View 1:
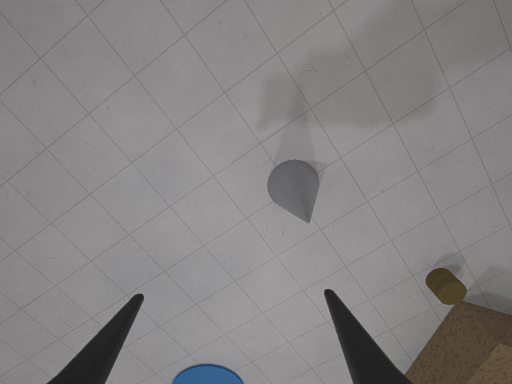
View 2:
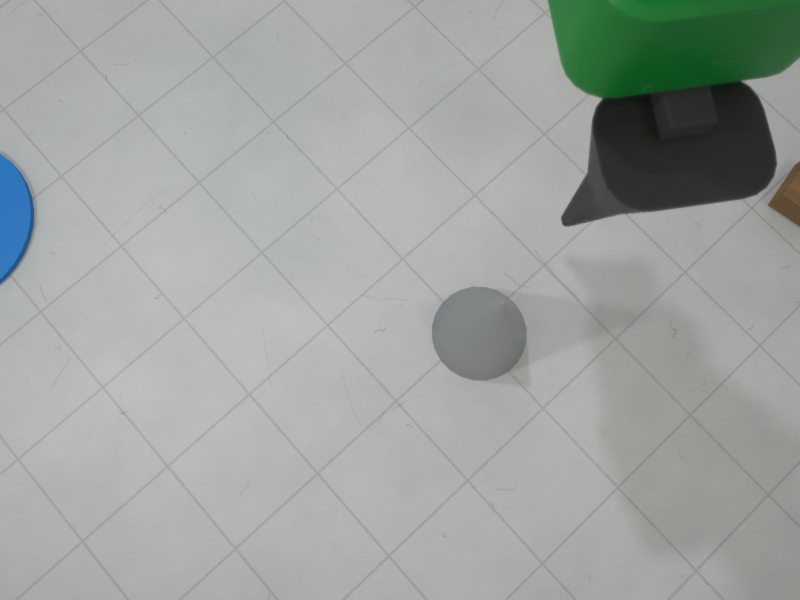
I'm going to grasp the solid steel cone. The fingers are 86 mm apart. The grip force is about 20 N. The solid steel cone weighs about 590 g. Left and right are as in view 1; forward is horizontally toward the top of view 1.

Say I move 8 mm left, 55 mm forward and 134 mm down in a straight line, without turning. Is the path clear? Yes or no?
Yes
